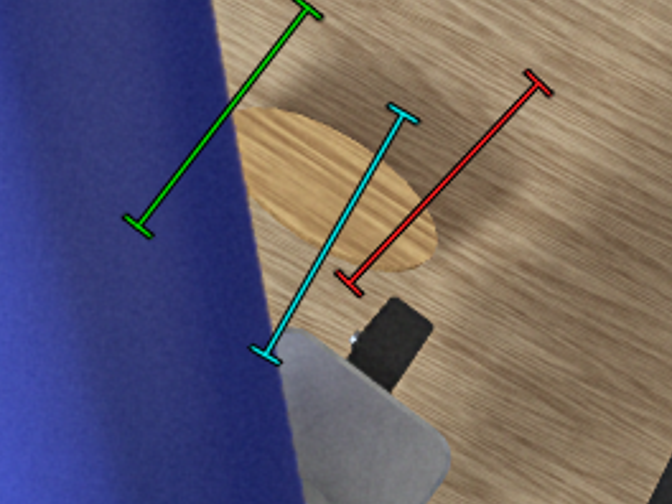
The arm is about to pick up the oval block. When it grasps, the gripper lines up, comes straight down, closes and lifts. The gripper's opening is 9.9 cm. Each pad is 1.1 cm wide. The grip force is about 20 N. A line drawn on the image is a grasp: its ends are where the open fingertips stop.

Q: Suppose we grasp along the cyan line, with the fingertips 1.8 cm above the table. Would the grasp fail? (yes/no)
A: no
